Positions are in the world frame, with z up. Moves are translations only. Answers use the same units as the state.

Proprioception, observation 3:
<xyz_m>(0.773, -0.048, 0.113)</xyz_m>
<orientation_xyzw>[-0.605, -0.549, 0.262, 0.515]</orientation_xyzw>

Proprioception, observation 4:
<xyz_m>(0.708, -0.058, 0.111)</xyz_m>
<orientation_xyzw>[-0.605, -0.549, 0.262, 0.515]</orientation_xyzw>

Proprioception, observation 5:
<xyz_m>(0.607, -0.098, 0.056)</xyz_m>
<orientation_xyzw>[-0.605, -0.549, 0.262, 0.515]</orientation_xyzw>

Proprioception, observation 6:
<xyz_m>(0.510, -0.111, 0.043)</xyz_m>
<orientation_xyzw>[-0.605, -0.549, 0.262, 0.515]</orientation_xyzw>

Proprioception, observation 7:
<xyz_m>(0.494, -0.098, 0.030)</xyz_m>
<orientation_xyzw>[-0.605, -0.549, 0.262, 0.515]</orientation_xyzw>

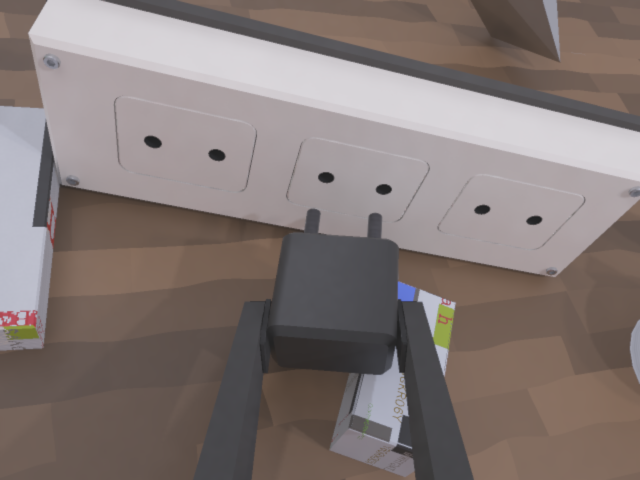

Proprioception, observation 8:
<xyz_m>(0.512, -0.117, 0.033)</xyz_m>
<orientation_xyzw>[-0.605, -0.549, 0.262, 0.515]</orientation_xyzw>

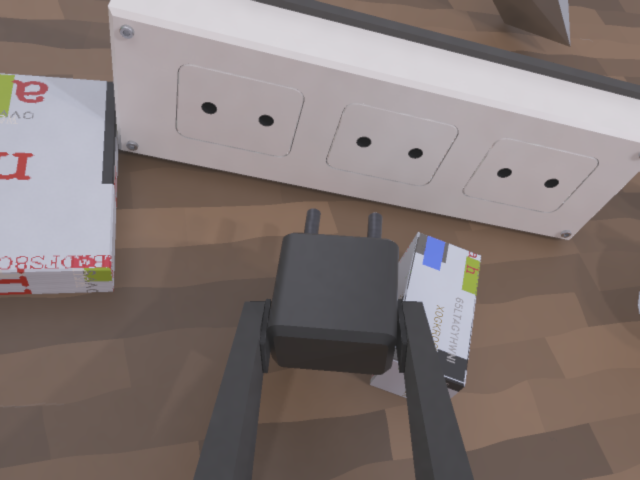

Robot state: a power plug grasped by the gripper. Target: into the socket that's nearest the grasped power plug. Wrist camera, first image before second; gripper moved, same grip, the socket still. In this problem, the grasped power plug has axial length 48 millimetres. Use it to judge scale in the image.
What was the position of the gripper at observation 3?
(0.773, -0.048, 0.113)

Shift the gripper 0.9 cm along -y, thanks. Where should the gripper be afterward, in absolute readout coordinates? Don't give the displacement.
(0.512, -0.126, 0.033)
